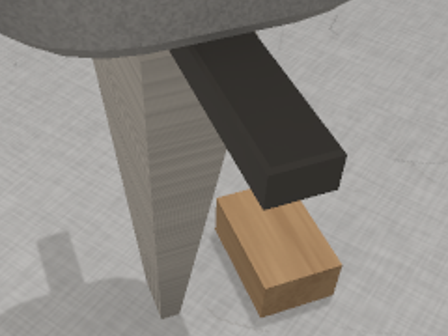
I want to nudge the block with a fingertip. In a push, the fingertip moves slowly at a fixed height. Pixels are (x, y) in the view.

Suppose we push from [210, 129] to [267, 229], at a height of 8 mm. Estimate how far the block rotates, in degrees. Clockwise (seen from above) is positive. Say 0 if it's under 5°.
0
